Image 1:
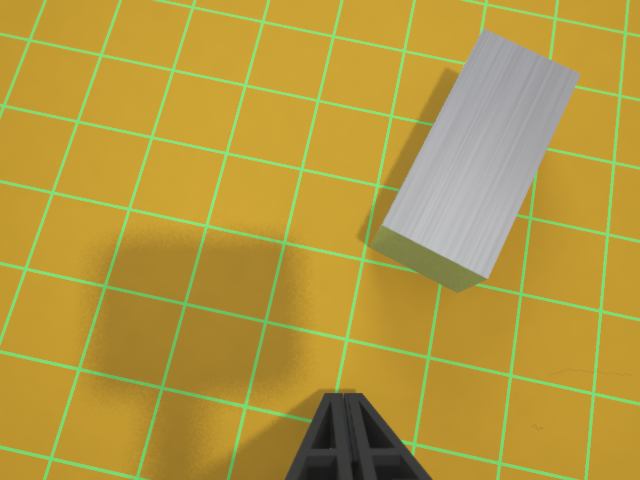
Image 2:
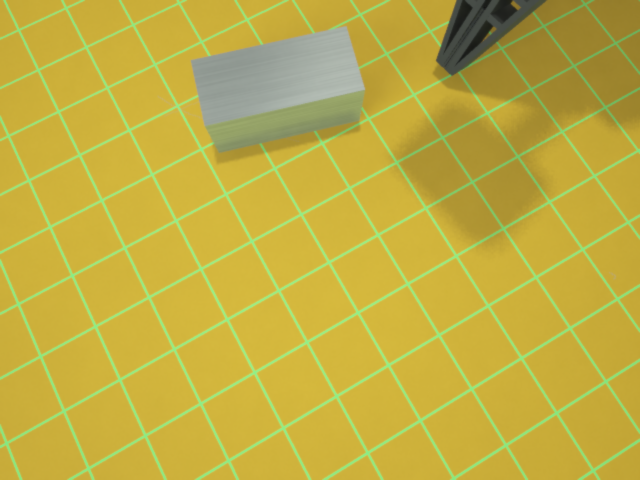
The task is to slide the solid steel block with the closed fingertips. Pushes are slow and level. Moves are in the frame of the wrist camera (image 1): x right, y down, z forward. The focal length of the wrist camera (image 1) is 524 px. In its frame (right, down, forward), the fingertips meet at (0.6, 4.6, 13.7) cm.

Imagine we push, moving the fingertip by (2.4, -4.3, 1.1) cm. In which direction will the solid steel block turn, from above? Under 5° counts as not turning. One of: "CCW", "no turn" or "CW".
no turn
